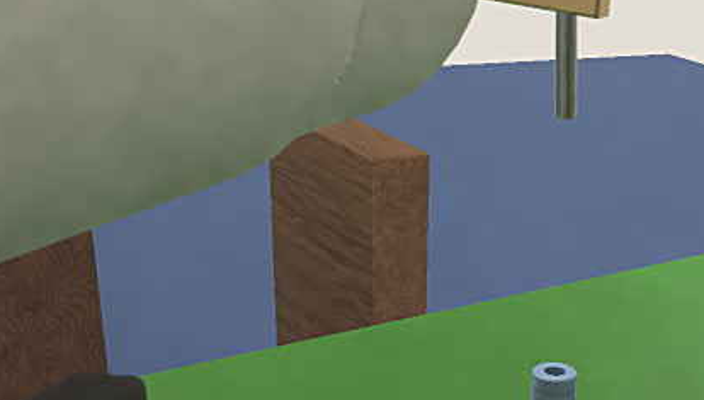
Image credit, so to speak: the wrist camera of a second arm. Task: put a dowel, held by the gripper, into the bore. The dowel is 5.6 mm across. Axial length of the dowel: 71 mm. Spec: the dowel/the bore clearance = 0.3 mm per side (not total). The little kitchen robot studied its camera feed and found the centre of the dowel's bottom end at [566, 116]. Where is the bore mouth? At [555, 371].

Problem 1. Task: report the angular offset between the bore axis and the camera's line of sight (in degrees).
65°
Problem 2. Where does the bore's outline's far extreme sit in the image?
[555, 366]
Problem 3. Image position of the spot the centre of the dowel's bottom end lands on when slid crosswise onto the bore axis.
[574, 116]
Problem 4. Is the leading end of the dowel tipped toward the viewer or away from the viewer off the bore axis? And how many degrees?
Away, 3°
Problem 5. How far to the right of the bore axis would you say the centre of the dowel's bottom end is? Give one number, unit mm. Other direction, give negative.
-2
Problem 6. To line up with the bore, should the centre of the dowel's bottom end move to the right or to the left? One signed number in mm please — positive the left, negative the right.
-2
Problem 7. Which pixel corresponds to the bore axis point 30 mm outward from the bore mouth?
[562, 274]
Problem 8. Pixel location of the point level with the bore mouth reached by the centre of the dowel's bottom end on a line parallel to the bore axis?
[547, 371]
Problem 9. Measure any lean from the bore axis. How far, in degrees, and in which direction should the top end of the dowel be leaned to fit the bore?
4° to the right
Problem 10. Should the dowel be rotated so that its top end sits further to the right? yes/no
yes
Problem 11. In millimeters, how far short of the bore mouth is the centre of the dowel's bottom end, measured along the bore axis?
74 mm
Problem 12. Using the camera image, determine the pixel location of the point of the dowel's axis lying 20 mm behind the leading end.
[566, 38]
